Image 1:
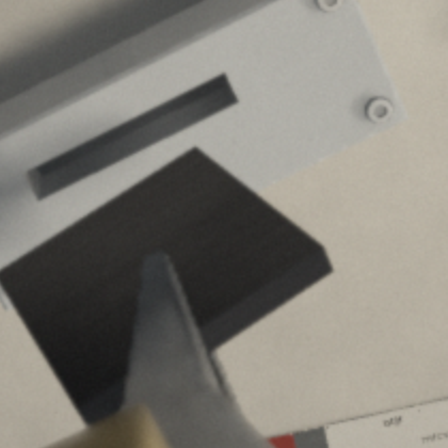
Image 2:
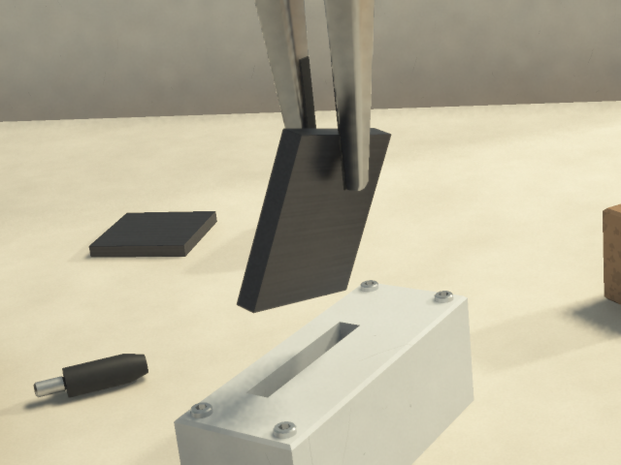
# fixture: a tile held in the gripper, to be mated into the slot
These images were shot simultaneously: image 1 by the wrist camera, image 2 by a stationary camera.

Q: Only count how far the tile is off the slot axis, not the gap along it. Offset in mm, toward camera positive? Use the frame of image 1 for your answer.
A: -9.7 mm
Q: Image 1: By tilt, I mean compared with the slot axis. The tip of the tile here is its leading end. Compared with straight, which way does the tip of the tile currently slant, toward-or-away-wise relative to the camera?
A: Toward the camera
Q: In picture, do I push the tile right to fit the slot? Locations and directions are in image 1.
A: Yes
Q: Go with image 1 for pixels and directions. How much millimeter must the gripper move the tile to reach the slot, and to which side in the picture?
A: 7.6 mm to the right
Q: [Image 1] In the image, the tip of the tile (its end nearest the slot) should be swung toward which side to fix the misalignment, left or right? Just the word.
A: right
